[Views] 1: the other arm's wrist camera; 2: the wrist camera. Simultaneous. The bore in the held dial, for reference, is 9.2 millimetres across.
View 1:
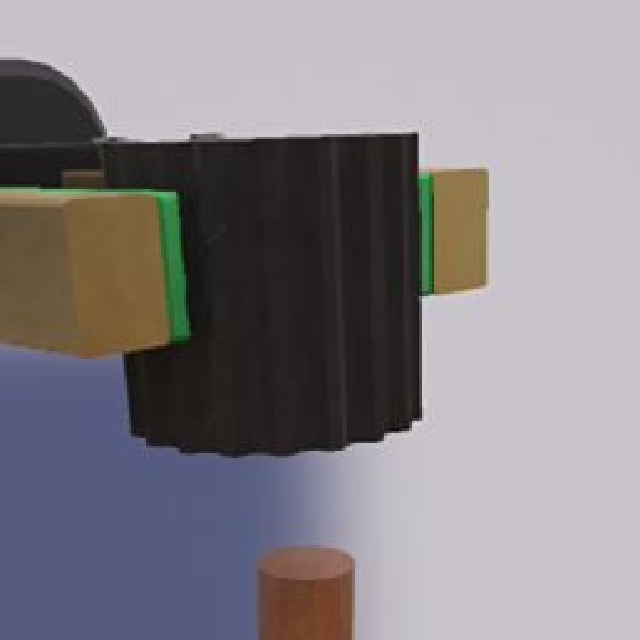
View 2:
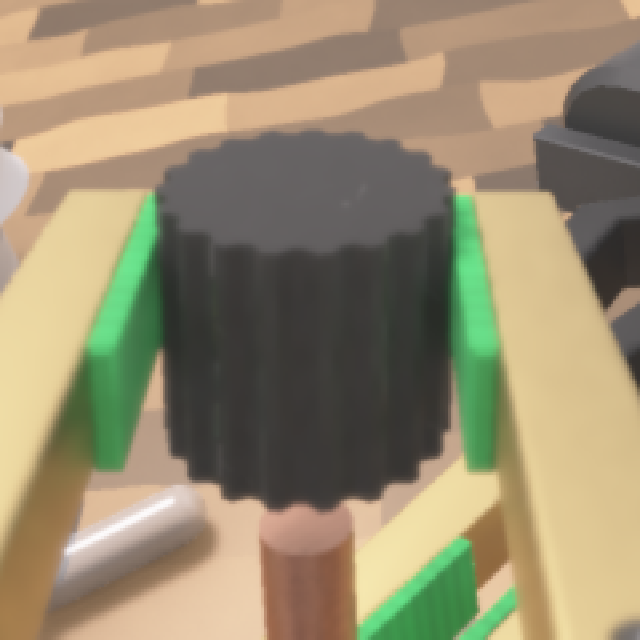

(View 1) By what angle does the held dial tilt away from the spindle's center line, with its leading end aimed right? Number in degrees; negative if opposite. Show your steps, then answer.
Leading end at (276, 418)
20 mm back along its center line: (262, 171)
If it were straight, that would be at (275, 171)
The difference has a component of 13.4 px left
At about 12.55 px/mm, that's 13.4 / 12.55 = 1.1 mm
Its back end leans asin(1.1 / 20) = 3° that way, so its leading end points right
=> 3

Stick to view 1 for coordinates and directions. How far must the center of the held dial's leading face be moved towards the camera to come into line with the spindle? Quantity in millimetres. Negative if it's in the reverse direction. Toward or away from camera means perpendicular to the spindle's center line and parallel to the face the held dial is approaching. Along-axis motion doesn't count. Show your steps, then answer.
View 1: leading end at (276, 418), spindle at (306, 562)
View 2: leading end at (308, 418), spindle at (306, 523)
Let g be the gap along the axis, d the offset away from view 1's camera, and s the offset to the right in view 1
s ≈ -2.6 mm
In view 1 it looks 12.3 mm out along the axis: 0.94 g + 0.35 d = 12.3
In view 2 it looks 0.7 mm across the axis (right is positive): -0.72 d - 0.69 s = 0.7
Solving: g = 12.5 mm, d = 1.5 mm
=> 1.5
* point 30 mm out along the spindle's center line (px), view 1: (307, 207)
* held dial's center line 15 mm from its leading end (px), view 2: (306, 265)
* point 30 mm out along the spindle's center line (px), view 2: (290, 223)
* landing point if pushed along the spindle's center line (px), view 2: (314, 542)
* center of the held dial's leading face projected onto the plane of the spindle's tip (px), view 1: (277, 556)
